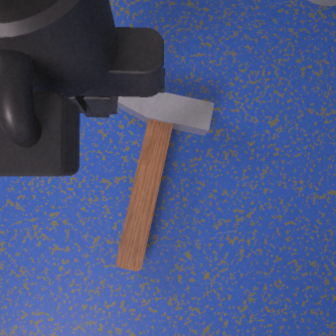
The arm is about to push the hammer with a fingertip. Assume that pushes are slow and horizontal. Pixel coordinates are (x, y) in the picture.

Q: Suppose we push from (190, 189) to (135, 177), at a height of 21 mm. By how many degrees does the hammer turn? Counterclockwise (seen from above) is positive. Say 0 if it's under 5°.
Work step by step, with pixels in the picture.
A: In the picture, it goes mostly left.
The center of mass is at (165, 117).
The push's line passes below the center of mass.
Pushing left, below the center of mass, turns it clockwise.
Answer: -26
